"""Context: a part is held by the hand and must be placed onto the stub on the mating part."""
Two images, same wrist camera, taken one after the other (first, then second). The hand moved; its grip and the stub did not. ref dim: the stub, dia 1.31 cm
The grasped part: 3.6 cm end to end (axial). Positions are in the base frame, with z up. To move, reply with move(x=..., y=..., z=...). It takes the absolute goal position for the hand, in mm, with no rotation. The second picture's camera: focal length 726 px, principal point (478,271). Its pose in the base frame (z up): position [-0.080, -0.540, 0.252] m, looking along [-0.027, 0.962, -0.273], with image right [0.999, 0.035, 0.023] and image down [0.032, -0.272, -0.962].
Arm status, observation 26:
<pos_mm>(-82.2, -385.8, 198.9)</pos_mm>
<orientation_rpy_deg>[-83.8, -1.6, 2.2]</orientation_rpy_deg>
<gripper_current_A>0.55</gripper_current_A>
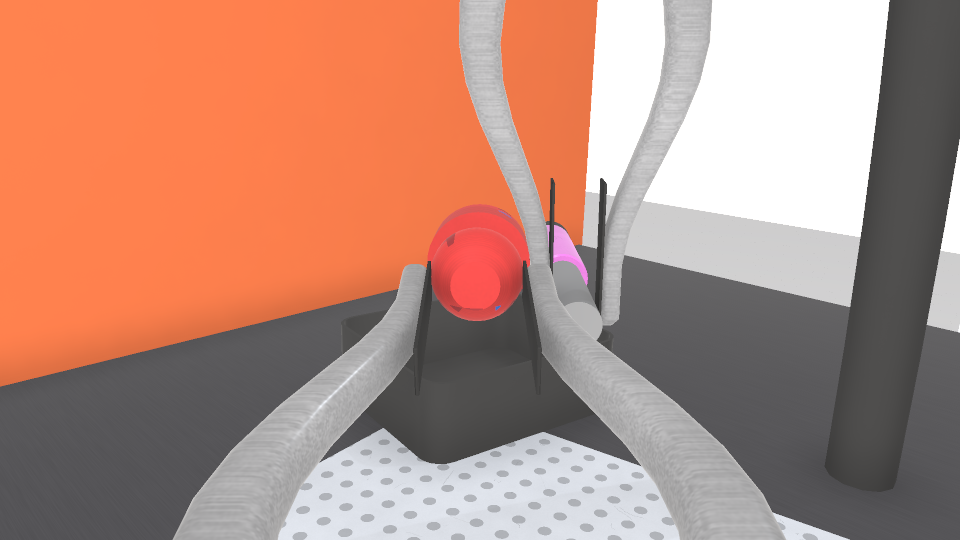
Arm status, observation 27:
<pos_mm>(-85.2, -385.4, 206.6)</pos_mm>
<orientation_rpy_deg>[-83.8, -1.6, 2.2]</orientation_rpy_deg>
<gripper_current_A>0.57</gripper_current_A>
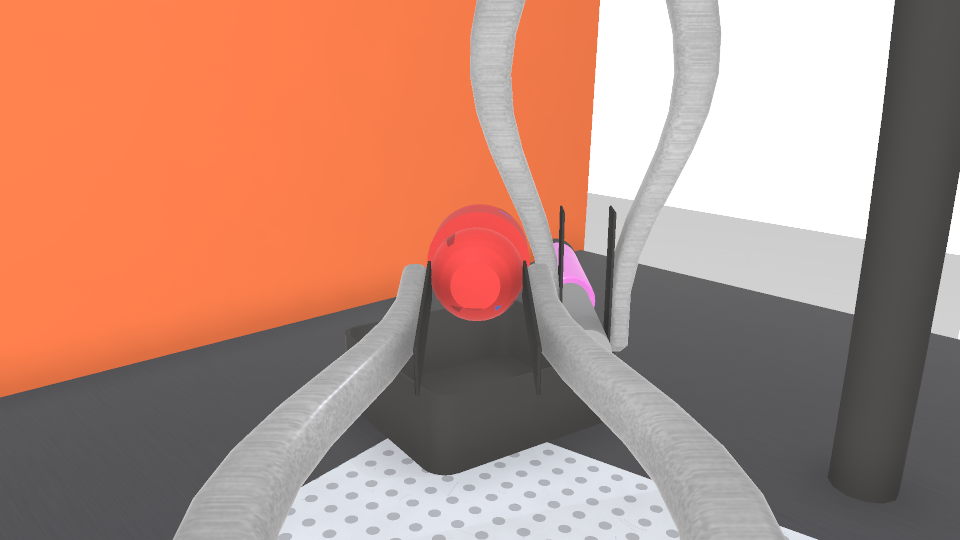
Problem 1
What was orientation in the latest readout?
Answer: [-83.8, -1.6, 2.2]
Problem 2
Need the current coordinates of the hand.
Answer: (-85.2, -385.4, 206.6)
